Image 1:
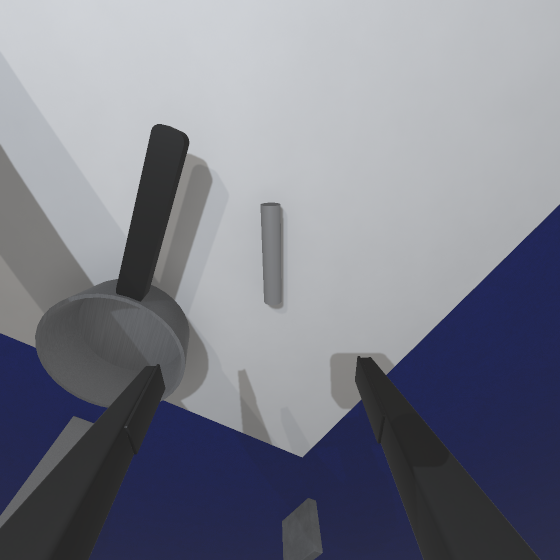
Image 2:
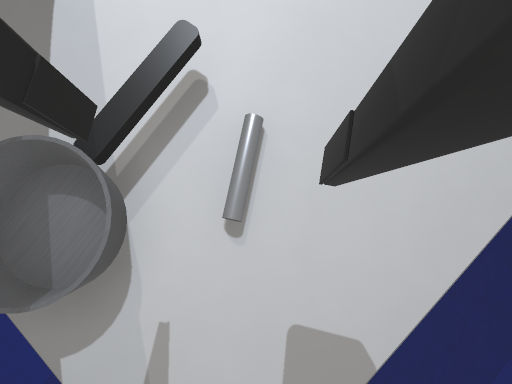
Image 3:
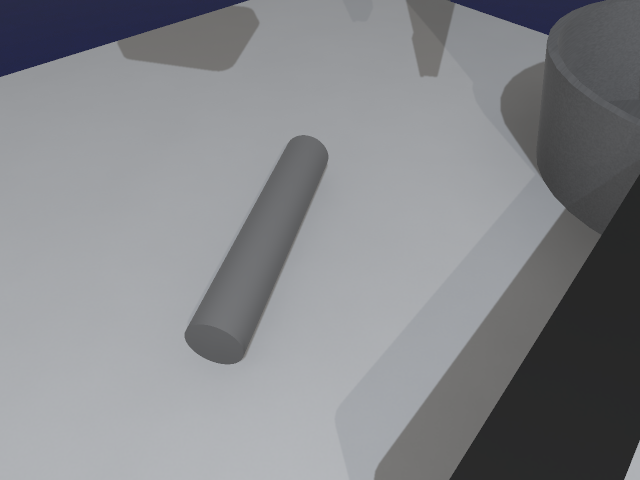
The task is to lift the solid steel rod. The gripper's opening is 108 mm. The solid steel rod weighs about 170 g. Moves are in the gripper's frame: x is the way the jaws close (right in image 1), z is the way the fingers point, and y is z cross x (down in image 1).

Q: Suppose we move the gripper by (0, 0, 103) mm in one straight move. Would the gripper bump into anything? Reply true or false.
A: false

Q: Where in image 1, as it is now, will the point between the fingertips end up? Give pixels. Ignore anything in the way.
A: (263, 290)

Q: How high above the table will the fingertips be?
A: 30 mm

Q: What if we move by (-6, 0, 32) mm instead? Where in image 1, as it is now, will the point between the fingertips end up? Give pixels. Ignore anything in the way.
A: (251, 338)

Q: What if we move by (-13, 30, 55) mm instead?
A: (247, 353)

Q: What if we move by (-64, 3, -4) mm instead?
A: (143, 387)

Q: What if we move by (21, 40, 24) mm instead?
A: (294, 391)

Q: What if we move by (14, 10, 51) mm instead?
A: (281, 333)

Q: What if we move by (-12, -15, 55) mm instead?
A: (244, 302)
